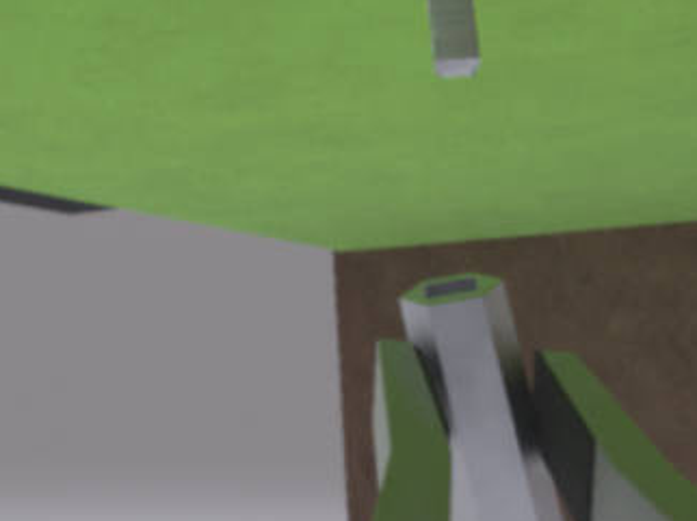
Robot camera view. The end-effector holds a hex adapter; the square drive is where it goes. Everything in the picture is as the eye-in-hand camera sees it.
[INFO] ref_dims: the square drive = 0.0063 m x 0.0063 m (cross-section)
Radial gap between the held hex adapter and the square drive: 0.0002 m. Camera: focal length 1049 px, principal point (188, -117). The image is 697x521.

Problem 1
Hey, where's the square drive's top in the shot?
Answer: (457, 72)
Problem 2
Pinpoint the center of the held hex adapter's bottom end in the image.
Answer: (450, 287)
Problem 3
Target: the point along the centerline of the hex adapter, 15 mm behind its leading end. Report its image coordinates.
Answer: (479, 410)
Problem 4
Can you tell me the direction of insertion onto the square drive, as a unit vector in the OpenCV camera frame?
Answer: [0.00, -0.90, 0.44]
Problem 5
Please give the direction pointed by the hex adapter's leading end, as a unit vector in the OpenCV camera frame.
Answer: [-0.21, -0.97, 0.16]
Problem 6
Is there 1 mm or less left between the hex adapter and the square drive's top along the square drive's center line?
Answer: No
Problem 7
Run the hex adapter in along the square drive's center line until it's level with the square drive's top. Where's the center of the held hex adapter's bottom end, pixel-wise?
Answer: (426, 55)
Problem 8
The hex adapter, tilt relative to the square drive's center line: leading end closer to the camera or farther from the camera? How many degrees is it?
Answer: 19° closer
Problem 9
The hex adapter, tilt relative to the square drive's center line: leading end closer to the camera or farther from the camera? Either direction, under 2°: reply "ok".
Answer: Closer
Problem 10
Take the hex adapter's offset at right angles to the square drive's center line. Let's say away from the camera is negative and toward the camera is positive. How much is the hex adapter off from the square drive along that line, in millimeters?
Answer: +9.8 mm
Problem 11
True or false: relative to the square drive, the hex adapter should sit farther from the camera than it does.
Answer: True
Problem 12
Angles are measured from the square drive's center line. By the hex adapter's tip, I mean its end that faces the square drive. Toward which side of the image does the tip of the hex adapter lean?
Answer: Left
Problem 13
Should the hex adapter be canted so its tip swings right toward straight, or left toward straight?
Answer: Right
